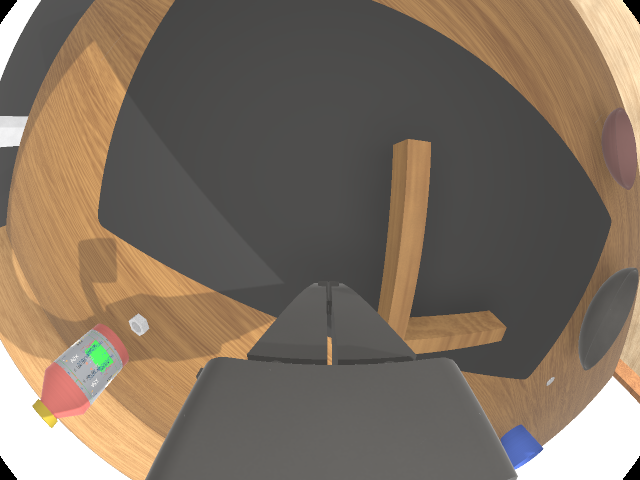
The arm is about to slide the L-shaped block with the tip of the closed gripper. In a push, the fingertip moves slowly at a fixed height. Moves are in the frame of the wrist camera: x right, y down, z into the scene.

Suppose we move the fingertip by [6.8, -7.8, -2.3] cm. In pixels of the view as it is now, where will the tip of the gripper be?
[434, 169]

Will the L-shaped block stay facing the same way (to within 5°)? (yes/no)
no

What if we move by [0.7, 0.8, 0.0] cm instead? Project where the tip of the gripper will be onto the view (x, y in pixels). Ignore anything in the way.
[338, 299]

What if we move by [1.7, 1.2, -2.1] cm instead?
[357, 313]
